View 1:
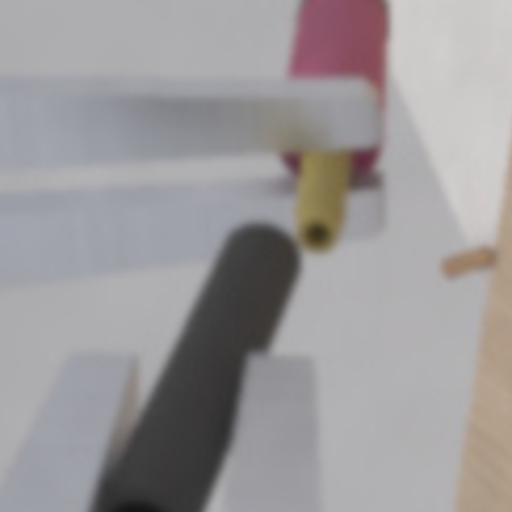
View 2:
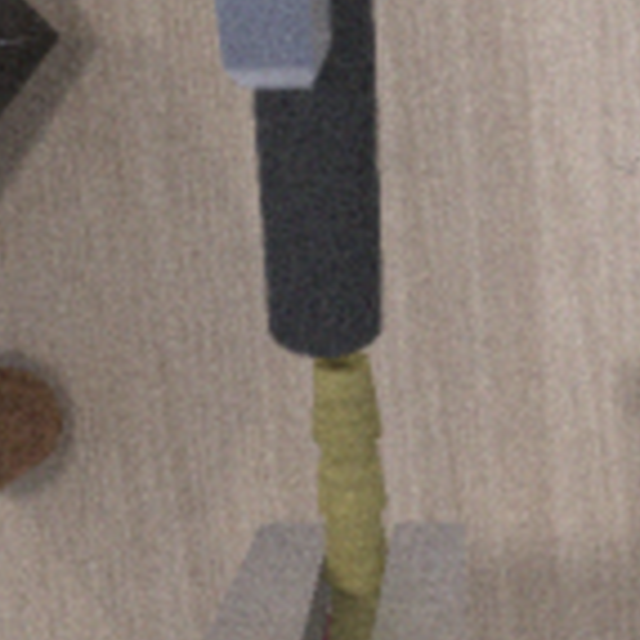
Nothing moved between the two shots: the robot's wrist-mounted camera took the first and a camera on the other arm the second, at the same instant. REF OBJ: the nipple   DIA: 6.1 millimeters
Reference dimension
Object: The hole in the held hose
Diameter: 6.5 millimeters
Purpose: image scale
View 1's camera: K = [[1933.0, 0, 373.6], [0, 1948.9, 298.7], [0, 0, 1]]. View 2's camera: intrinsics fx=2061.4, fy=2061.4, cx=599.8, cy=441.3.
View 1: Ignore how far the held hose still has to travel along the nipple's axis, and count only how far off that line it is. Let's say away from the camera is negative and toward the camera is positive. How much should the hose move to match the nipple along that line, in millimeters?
+1.0 mm

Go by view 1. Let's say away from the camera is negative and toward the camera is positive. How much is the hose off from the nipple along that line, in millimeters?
-1.0 mm

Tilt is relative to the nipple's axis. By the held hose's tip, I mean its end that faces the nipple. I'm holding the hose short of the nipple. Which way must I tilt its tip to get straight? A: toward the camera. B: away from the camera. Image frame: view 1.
B

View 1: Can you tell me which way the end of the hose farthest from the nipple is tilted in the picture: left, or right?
Left

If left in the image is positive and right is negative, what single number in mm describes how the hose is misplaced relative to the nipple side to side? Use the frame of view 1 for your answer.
+5.7 mm
